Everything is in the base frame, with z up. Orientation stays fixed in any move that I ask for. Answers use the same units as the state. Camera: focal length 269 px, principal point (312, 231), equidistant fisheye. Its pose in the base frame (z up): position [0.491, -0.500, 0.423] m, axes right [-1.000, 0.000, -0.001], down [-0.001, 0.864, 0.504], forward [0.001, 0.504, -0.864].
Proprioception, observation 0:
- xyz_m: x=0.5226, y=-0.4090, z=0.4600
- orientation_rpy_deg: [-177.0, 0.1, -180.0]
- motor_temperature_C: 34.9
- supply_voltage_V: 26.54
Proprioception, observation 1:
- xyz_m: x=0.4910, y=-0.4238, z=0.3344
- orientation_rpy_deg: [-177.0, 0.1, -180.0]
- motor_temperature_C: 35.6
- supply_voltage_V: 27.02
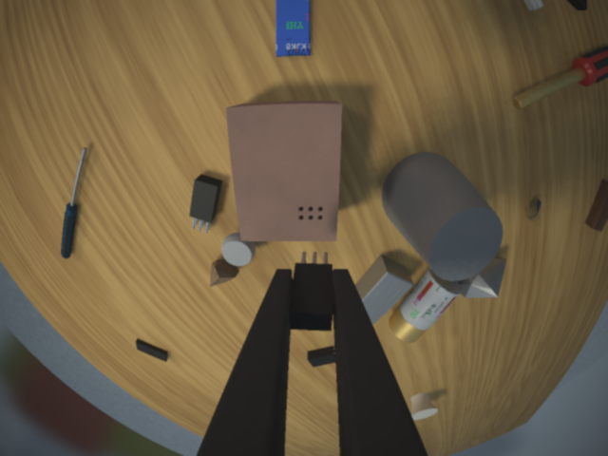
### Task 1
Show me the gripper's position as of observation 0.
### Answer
x=0.5226, y=-0.4090, z=0.4600
